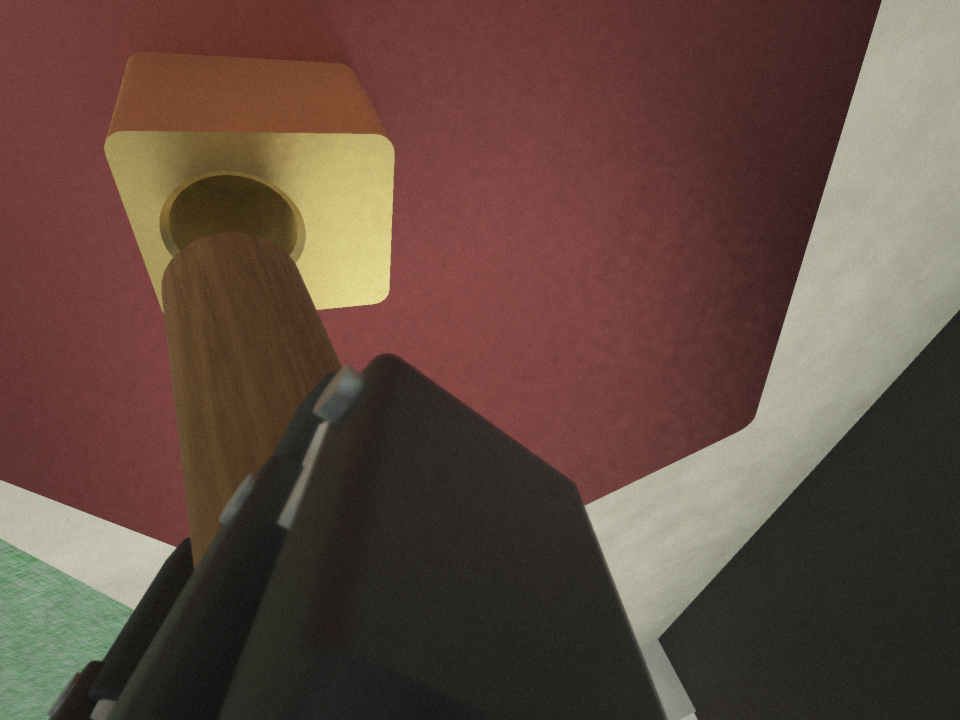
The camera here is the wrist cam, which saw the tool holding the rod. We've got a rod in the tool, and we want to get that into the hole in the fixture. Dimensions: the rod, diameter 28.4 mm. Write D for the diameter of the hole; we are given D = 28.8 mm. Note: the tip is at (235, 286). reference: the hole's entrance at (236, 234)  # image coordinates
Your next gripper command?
Tilt the rod's back end 6 deg left and 5 deg away from the camera, pivoting on its tip. Shift the rod 1.2 mm right and 1.9 mm toward the camera. Then push it straight in.
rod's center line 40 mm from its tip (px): (270, 409)
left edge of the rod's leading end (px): (169, 290)
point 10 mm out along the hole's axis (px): (238, 257)
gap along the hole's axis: 18.7 mm
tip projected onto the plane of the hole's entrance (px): (232, 240)
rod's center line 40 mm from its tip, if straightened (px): (243, 426)
